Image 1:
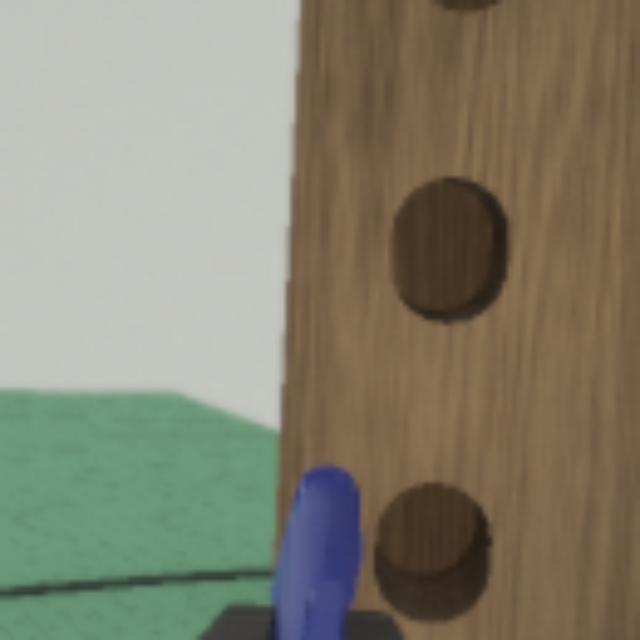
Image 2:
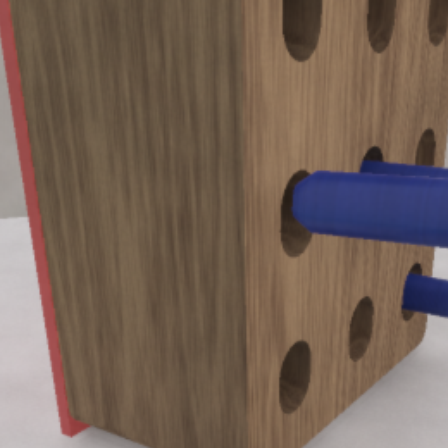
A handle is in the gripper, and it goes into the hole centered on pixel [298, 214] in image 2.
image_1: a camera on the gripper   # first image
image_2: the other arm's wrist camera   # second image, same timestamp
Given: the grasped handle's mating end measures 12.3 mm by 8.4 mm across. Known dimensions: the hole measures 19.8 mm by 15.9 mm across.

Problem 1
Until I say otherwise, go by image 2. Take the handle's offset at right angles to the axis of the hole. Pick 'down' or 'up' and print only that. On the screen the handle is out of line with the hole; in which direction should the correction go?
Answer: down
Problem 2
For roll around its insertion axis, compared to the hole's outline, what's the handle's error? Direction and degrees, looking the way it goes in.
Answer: Clockwise 10°
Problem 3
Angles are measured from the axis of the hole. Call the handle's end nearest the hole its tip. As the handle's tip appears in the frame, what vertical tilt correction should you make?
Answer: Tip tilted up
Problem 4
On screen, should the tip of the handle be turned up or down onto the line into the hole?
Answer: up
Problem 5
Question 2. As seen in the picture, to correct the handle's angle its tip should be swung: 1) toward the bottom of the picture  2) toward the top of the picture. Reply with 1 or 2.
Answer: 2
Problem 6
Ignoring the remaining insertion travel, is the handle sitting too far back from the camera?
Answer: No.
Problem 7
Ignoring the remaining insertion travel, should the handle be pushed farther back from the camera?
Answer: Yes.
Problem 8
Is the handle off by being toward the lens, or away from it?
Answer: Toward the lens, 16.4 mm.
